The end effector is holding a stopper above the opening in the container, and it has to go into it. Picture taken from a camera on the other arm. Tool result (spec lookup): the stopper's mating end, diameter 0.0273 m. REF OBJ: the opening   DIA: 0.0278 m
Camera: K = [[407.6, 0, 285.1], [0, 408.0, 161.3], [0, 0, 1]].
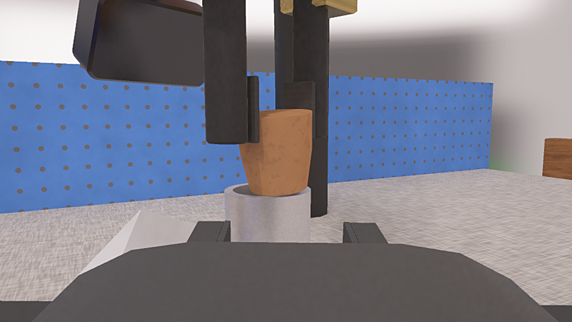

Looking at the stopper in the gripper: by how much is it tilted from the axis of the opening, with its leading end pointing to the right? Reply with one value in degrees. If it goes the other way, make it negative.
4
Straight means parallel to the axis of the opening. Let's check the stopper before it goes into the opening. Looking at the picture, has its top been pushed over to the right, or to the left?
Left
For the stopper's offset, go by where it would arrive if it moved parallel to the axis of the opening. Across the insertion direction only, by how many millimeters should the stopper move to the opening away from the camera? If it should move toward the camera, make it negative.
+4 mm
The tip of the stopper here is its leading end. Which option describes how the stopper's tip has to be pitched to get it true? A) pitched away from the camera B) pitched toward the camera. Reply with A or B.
B
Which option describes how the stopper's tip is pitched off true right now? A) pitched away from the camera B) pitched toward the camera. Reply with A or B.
A
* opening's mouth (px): [267, 189]
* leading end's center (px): [278, 187]
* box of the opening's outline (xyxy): [232, 183, 302, 196]
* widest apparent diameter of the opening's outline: 70 px
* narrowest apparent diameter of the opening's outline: 13 px
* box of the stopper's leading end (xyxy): [249, 179, 306, 195]
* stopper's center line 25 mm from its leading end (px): [274, 123]
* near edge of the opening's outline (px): [267, 196]
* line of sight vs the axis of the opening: 80°
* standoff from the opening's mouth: 2 mm
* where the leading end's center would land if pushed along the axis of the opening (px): [278, 190]
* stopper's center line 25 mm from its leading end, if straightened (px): [278, 122]
